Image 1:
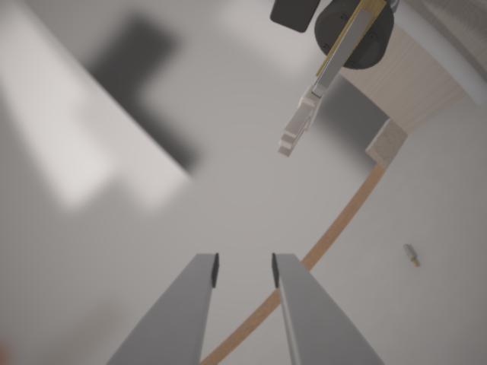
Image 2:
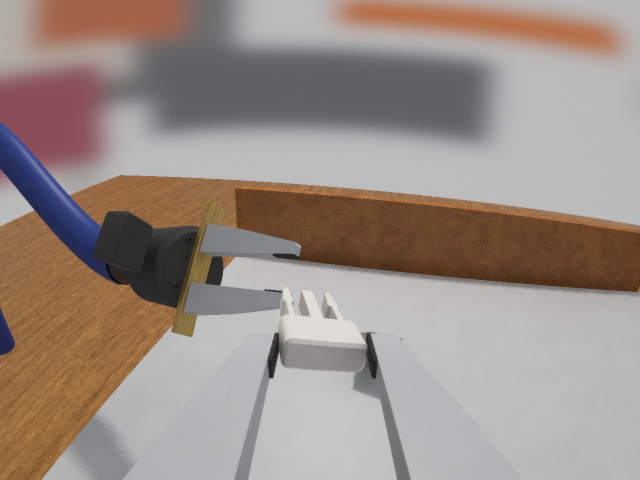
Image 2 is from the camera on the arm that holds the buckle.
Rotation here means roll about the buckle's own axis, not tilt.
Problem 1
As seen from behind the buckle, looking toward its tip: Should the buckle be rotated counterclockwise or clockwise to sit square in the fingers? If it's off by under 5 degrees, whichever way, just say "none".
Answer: Counterclockwise
